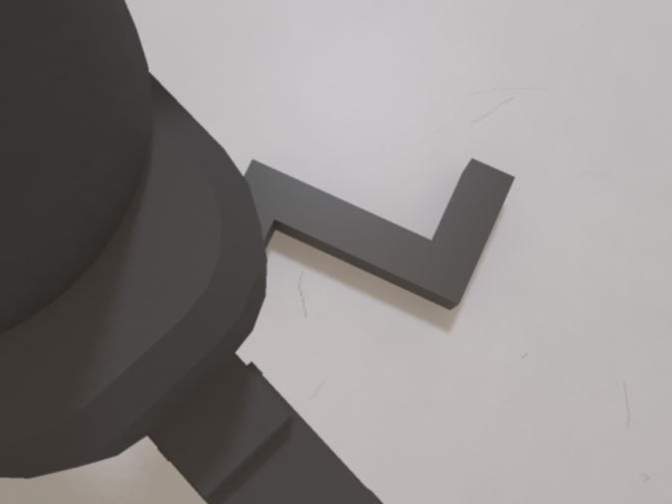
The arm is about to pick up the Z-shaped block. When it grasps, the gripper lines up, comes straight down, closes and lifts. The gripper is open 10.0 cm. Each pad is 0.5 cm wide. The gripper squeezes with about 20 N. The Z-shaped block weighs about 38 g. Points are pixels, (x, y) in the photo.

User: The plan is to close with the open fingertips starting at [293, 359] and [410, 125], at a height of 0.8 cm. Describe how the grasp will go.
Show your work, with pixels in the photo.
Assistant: Way in: clear.
The fingers overlap it by 0.8 cm from their tips.
Width at the pads: 1.6 cm
Once gripped, the pads press on it head-on.
Weight: about 38 g
Center of mass: [352, 235], 0.1 cm horizontally from the middle of where it's gripped
The pads can hold that.
Answer: It's held firmly, and lifts cleanly.
